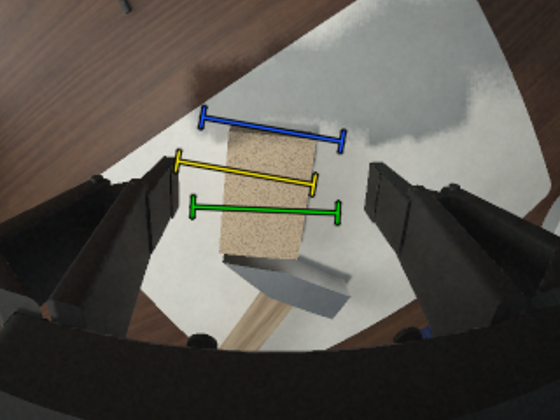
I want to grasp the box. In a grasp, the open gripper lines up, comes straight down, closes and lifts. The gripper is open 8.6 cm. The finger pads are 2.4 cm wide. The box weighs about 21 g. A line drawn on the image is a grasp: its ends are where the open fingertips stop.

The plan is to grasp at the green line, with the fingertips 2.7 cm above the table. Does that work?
No.
